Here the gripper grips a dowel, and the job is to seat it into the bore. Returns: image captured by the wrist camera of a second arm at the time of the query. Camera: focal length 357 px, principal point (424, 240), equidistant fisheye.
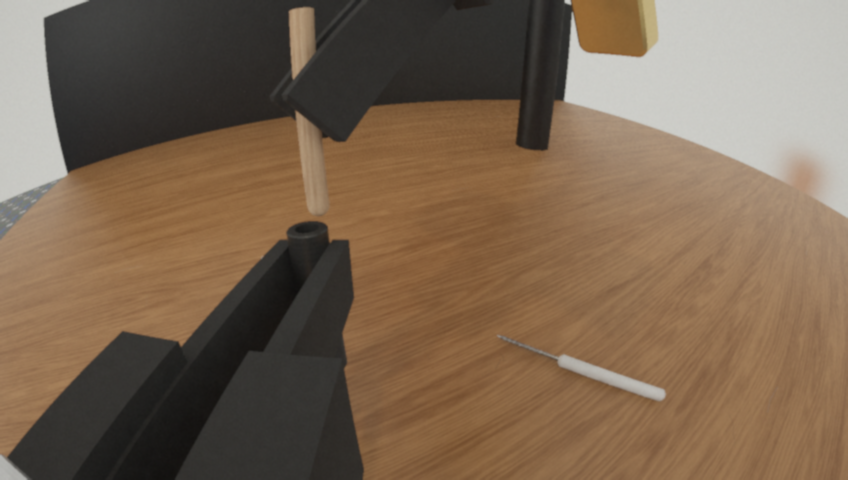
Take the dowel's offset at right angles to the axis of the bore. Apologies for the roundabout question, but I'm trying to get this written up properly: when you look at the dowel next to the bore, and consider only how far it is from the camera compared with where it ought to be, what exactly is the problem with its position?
It's too far from the camera

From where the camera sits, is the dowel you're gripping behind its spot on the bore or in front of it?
Behind

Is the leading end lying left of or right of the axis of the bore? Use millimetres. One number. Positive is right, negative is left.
4.3

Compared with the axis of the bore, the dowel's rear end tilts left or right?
Left

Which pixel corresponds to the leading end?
(319, 215)

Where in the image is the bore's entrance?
(306, 228)

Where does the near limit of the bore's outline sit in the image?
(307, 232)

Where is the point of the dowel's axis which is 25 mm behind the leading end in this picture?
(309, 131)

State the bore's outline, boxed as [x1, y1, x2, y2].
[294, 223, 319, 233]

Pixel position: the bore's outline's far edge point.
(306, 223)

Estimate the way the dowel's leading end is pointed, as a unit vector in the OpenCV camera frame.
[0.02, 0.90, 0.44]

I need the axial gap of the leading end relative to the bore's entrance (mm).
2.8 mm
